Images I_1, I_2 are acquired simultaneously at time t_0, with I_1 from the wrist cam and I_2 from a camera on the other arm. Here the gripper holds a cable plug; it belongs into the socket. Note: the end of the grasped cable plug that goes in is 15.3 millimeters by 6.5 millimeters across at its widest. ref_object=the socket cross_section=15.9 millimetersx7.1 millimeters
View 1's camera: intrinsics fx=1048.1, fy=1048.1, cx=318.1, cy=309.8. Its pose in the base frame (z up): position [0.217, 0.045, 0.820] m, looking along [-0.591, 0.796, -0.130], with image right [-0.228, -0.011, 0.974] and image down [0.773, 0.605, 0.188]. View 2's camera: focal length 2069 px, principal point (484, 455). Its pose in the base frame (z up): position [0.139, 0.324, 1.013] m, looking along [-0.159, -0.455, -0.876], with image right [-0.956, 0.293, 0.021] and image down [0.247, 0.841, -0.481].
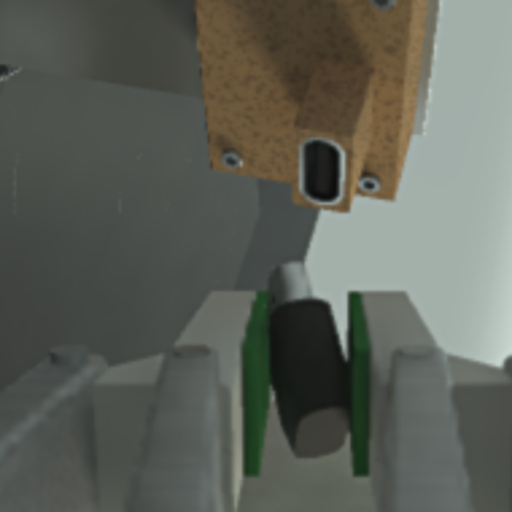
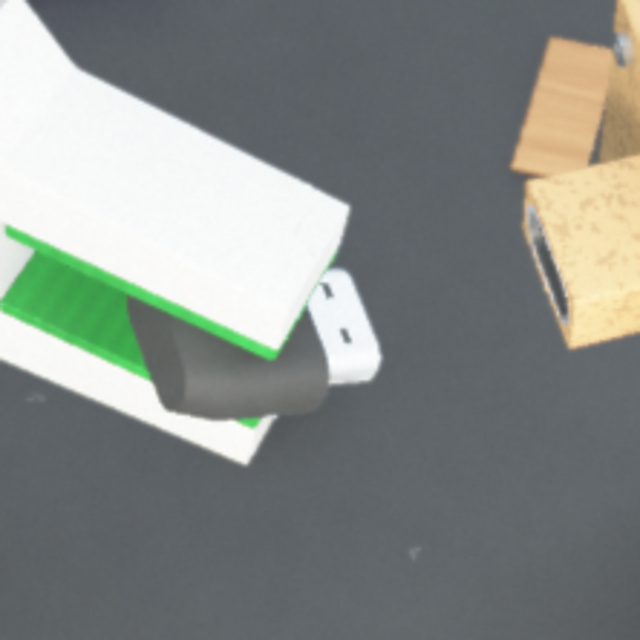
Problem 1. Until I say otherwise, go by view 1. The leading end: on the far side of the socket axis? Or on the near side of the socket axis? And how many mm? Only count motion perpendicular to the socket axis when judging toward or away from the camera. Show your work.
View 1: leading end at (285, 287), socket at (321, 172)
View 2: leading end at (353, 324), socket at (548, 264)
Let g be the gap along the axis, d the offset away from view 1's camera, and s the offset to the right in view 1
s ≈ 0.2 mm
In view 1 it looks 20.5 mm out along the axis: 0.73 g + 0.69 d = 20.5
In view 2 it looks 25.8 mm out along the axis: 0.98 g - 0.07 d - 0.2 s = 25.8
Solving: g = 26.5 mm, d = 1.7 mm
=> Far side, 1.7 mm
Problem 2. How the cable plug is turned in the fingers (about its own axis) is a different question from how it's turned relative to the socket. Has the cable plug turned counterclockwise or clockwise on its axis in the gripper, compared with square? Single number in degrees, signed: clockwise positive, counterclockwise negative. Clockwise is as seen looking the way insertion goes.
6
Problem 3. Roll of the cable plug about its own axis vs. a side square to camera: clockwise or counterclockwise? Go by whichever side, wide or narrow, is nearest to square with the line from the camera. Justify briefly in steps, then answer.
Across its leading end, its midline runs from (267, 289) to (304, 284)
Square to the camera, that would run from (267, 291) to (304, 282)
So it's rolled about 12° clockwise
=> Clockwise
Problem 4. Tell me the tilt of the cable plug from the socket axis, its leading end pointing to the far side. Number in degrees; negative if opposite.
-1
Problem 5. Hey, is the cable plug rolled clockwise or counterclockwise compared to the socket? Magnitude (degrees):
Clockwise, 5 degrees
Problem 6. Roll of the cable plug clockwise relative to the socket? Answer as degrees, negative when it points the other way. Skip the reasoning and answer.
5
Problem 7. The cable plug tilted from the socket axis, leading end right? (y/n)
No
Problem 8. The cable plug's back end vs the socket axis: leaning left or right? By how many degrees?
Right, 27 degrees
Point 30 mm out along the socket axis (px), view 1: (281, 296)
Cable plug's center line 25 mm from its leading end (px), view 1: (318, 417)
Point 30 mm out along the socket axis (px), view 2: (324, 319)
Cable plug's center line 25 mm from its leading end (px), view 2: (178, 339)
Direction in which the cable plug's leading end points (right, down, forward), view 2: [0.81, -0.11, 0.58]
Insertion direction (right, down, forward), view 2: [0.96, -0.25, 0.16]
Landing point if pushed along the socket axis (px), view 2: (552, 276)
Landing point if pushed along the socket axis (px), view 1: (320, 178)
